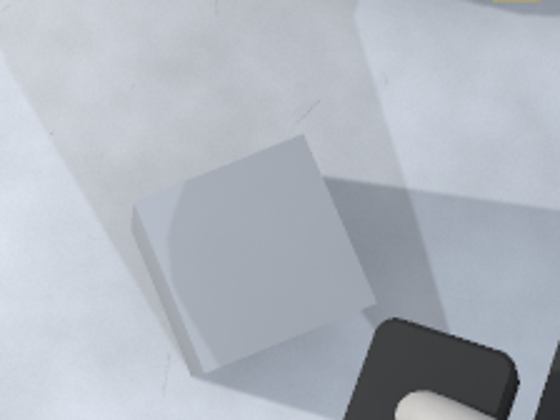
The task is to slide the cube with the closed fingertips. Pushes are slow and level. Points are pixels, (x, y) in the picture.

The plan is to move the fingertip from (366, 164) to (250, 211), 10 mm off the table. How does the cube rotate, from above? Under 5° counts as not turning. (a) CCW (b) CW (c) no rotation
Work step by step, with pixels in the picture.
In the picture, it goes mostly left.
The center of mass is at (244, 262). Projected to the push's height, it's at (238, 269).
The push's line passes above the center of mass.
Pushing left, above the center of mass, turns it counterclockwise.
Answer: a
